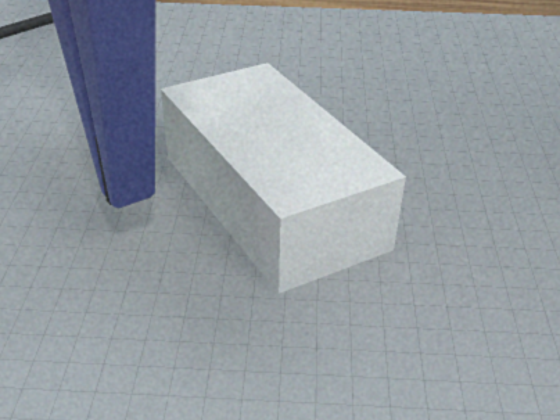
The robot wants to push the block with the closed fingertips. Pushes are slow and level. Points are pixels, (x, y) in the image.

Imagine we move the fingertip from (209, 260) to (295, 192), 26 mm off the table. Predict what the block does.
It slides, and turns counterclockwise by about 20° (seen from above).
